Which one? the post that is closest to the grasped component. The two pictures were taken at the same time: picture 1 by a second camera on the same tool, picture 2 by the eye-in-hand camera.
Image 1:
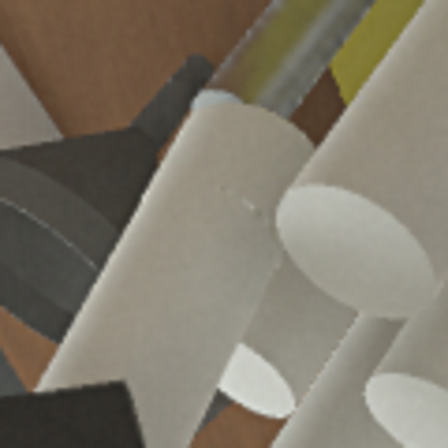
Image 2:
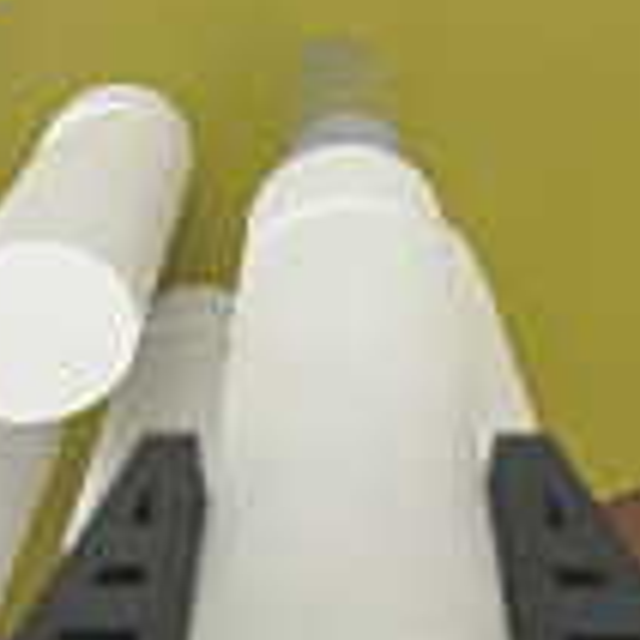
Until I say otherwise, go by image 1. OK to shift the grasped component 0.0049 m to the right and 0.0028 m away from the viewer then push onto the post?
No. That move goes the wrong way. Swing the grasped component's back end 8 degrees to the left and 3 degrees away from the viewer, pivoting on its leading end. Move the grasped component 0.0049 m to the left and 0.0028 m away from the viewer. Then guide it straight on.
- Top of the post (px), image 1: (229, 124)
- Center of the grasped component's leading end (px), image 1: (250, 155)
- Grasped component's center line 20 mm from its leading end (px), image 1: (190, 270)
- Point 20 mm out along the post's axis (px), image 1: (150, 227)
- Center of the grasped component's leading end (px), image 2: (345, 235)
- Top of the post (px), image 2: (346, 172)
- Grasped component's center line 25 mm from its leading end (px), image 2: (345, 353)
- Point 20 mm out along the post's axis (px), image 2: (350, 225)
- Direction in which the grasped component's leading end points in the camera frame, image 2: [0.08, -0.49, 0.87]
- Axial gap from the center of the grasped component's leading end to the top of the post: 0.0039 m
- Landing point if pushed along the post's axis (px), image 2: (344, 224)
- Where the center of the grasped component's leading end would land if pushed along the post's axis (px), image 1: (265, 135)
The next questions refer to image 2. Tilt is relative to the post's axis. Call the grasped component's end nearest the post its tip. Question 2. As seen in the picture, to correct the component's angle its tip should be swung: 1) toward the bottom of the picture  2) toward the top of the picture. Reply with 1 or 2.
1
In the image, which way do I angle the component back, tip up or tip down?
Tip down
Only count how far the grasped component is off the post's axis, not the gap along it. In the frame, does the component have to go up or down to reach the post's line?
It has to go up in the frame.
